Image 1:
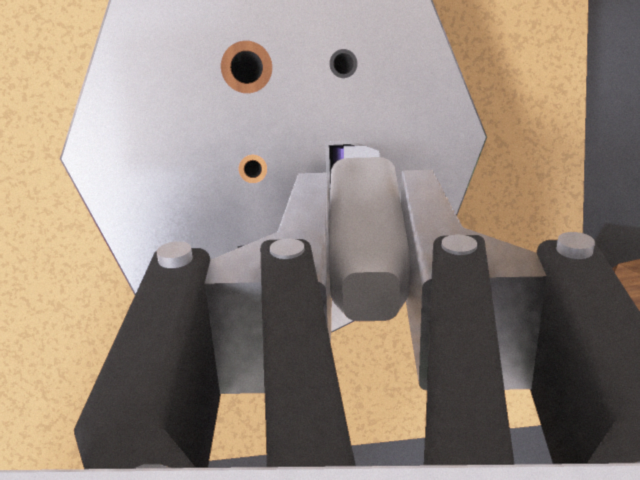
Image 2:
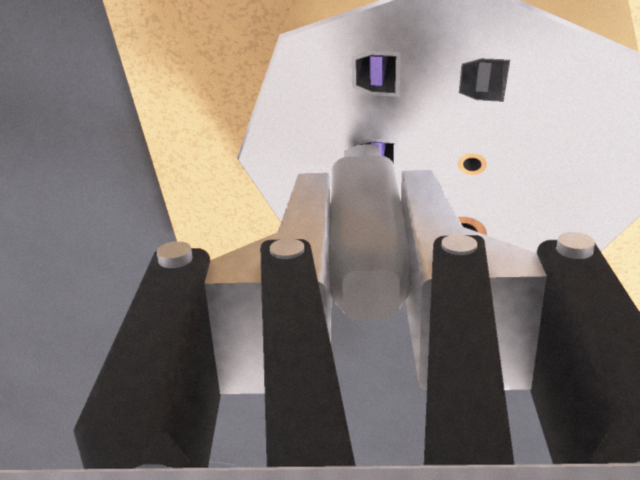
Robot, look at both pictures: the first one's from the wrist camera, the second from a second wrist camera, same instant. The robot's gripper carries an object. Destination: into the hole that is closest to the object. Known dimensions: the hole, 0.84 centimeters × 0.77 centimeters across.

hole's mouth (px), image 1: (347, 163)
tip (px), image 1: (361, 163)
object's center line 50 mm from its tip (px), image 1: (370, 293)
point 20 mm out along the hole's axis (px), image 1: (366, 171)
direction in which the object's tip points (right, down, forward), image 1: [0.02, -0.48, 0.87]
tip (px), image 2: (361, 162)
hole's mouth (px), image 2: (375, 156)
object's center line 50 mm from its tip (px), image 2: (370, 291)
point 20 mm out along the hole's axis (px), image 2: (362, 224)
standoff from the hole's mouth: 1.9 mm
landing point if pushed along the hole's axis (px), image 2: (362, 156)
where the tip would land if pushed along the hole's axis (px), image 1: (359, 162)

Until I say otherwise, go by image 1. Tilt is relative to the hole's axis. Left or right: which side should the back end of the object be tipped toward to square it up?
Right

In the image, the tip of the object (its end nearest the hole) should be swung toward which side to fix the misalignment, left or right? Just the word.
left

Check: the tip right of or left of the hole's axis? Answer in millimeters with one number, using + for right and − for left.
2.8

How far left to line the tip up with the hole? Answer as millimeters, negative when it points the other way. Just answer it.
2.8

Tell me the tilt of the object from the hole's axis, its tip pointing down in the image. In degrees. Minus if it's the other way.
-19

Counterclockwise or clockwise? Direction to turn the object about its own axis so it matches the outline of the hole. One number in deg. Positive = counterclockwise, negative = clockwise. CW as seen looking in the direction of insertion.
-1

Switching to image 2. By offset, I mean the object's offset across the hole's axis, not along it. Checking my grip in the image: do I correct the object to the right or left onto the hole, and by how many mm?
Right, 2.7 mm
